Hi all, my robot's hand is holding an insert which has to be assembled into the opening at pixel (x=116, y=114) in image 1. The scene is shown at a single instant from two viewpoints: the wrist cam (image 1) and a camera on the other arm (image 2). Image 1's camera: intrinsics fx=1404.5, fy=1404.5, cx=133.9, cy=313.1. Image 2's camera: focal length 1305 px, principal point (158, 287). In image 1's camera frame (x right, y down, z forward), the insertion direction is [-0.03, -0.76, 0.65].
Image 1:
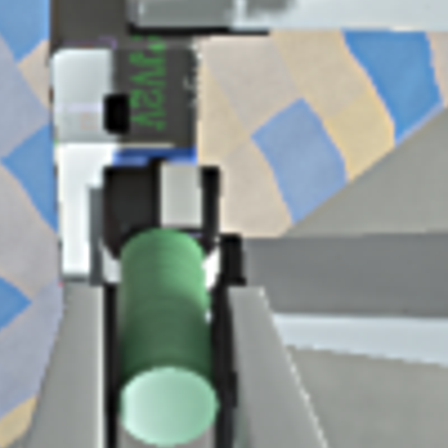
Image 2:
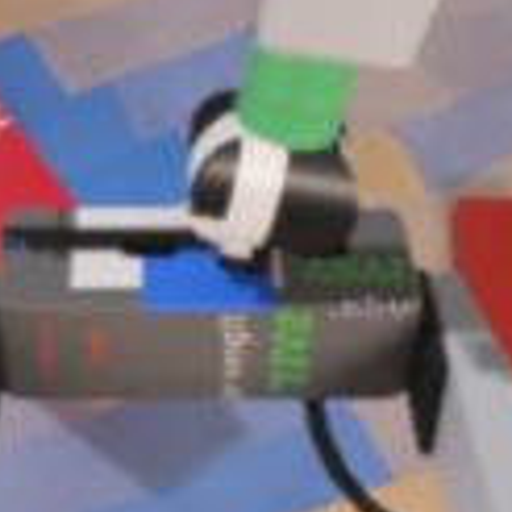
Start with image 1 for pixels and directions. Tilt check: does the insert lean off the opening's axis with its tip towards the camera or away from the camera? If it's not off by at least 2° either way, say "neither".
away

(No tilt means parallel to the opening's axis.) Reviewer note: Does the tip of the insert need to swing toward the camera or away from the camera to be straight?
The tip needs to swing 11° toward the camera.
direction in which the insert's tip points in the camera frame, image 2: [-0.19, 0.76, 0.63]
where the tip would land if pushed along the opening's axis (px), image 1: (157, 168)
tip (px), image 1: (157, 176)
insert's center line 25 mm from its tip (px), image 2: (292, 95)

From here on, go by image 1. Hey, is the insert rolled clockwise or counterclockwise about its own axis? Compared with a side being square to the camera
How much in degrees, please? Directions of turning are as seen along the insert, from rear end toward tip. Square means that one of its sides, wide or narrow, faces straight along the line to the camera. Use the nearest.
Unclear from this view: probably between 13° clockwise and 14° counterclockwise. I'd look again from closer, or from another side.
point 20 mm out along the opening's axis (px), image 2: (334, 117)
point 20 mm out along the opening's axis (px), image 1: (120, 216)
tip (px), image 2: (242, 266)
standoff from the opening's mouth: 2 mm
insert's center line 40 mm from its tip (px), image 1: (165, 356)

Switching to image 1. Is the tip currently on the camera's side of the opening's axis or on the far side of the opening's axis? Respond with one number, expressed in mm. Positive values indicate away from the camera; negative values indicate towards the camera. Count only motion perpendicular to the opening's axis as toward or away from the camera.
11

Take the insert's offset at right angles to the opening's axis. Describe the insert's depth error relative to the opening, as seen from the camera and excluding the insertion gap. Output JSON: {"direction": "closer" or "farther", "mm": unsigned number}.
{"direction": "farther", "mm": 11}
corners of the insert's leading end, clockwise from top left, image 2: (214, 254), (269, 262), (270, 278), (215, 269)
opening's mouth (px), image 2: (320, 248)
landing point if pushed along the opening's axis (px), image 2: (241, 276)

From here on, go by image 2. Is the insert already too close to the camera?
Yes

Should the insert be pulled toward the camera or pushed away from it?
pushed
